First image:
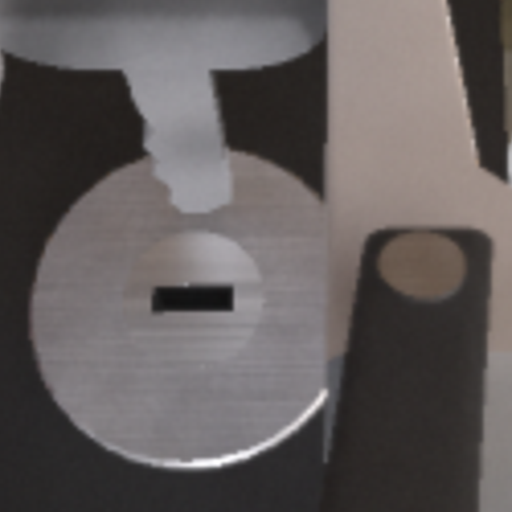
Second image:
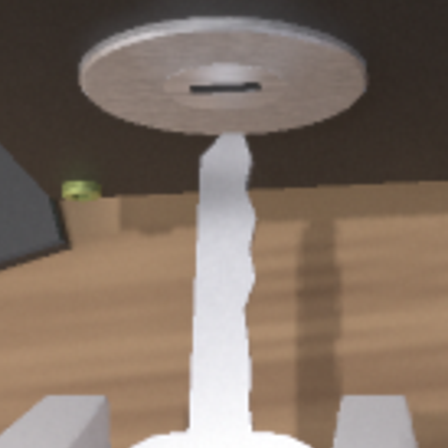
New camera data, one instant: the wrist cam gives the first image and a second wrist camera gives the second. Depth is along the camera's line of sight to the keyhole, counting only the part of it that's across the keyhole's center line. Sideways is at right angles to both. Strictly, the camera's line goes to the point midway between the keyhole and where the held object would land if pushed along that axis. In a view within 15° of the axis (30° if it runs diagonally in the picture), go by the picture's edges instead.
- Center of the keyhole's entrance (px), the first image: (193, 298)
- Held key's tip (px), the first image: (195, 202)
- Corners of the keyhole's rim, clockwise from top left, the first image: (153, 286), (234, 285), (233, 311), (151, 312)
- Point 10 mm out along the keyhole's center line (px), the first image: (178, 266)
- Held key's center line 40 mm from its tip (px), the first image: (152, 11)
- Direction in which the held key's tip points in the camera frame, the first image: [0.00, 0.42, 0.91]
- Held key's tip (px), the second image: (234, 135)
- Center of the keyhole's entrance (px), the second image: (225, 88)
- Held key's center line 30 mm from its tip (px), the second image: (224, 403)
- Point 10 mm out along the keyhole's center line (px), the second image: (226, 177)
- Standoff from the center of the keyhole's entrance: 2.4 mm
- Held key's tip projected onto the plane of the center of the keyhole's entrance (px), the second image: (234, 115)
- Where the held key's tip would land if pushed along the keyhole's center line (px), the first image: (199, 210)
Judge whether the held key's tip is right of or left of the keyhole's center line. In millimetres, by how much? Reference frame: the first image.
Right, 3.6 mm
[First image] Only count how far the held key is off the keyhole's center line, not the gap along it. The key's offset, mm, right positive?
3.6 mm
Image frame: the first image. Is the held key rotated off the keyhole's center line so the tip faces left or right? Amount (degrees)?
Left, 2.6°
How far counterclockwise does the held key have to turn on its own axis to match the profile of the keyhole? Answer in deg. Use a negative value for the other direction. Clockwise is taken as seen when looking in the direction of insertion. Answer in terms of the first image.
0.0
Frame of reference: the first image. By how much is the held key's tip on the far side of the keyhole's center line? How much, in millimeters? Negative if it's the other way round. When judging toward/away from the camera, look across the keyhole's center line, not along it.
7.8
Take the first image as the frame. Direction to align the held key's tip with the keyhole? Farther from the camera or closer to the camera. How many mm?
Closer, 7.8 mm
